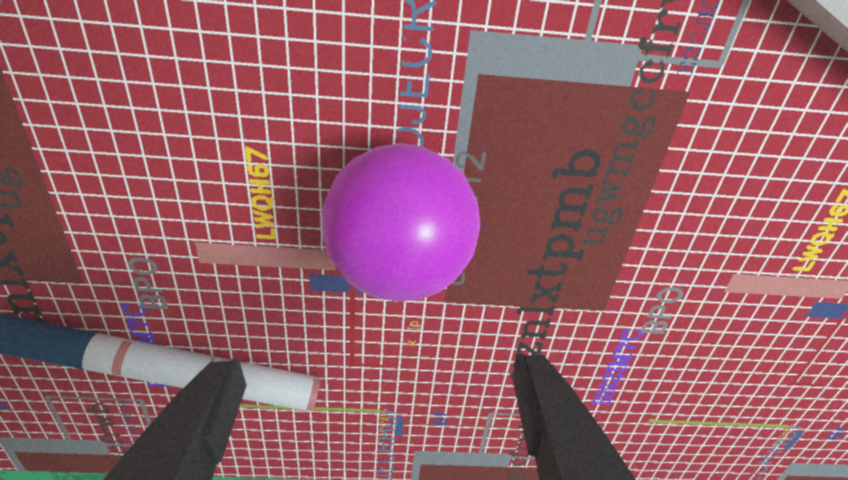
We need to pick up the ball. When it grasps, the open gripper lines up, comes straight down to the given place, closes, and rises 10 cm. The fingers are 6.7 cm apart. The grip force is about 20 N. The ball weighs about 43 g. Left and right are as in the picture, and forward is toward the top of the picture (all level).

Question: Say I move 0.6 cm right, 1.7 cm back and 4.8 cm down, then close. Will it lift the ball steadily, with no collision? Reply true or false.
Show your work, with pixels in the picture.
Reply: Open fingertips: (308, 296) and (502, 293)
Their height above the table: 3.3 cm
Way in: clear.
The fingers overlap it by 0.9 cm from their tips.
They only catch its edge, so the first finger pushes it aside.
Answer: false

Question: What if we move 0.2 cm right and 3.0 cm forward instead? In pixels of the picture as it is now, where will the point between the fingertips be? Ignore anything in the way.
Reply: (380, 272)

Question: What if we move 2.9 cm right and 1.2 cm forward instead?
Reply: (500, 330)

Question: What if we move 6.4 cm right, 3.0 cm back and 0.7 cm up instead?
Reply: (618, 458)

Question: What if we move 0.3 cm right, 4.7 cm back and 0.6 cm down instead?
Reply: (396, 456)
